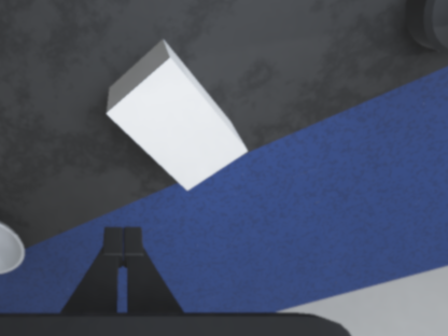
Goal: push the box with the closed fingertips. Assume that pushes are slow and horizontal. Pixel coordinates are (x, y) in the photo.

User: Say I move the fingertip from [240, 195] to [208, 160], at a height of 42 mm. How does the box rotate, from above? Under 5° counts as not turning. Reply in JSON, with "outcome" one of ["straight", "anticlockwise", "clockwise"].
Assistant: {"outcome": "straight"}
